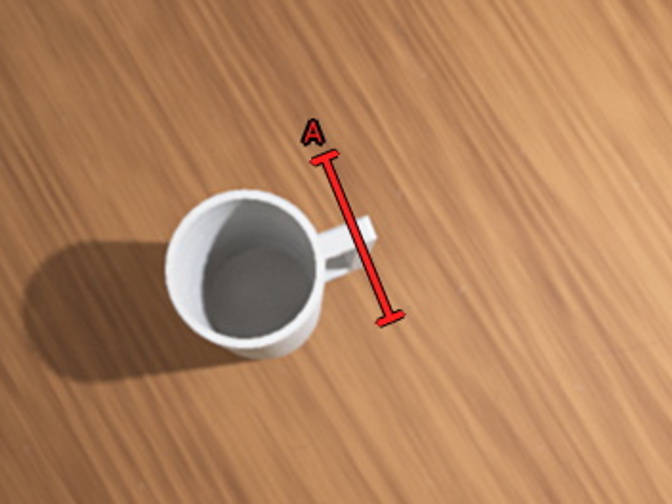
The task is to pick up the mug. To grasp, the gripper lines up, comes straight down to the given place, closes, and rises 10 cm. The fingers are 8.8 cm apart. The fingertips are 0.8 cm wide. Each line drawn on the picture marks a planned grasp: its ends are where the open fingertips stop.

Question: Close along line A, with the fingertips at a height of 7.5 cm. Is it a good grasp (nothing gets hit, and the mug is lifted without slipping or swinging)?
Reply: Yes
